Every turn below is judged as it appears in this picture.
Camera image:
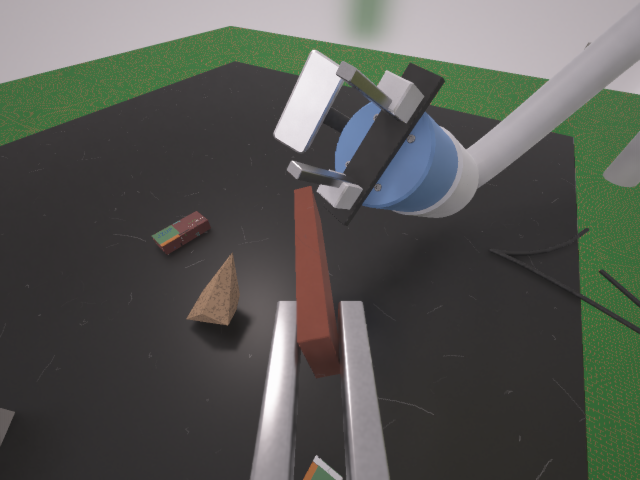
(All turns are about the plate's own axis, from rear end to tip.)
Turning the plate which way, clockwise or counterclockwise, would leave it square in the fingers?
clockwise
